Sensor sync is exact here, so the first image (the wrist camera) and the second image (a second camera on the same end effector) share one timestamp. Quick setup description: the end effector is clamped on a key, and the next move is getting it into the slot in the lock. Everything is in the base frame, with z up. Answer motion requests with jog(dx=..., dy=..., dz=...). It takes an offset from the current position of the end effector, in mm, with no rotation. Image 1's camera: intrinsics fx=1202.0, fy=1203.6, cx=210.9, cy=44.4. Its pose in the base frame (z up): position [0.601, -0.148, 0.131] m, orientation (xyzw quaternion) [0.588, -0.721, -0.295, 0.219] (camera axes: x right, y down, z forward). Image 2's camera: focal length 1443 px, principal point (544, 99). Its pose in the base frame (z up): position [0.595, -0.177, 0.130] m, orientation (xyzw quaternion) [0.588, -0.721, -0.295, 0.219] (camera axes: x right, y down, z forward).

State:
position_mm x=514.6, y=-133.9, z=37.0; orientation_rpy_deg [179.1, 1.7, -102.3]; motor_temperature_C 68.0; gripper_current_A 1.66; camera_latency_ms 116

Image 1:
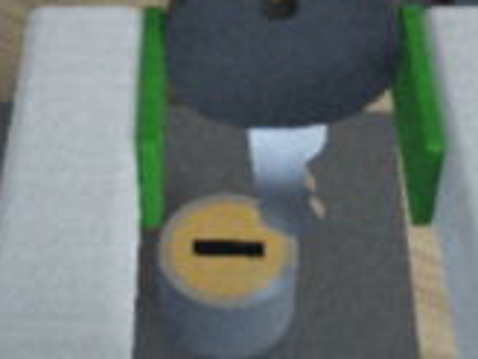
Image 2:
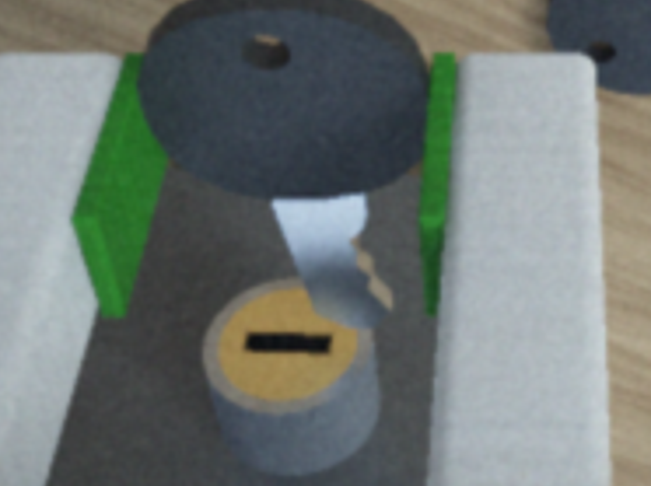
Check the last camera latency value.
116 ms

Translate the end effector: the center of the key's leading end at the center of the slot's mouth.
jog(dx=-2.6, dy=9.2, dz=-0.1)
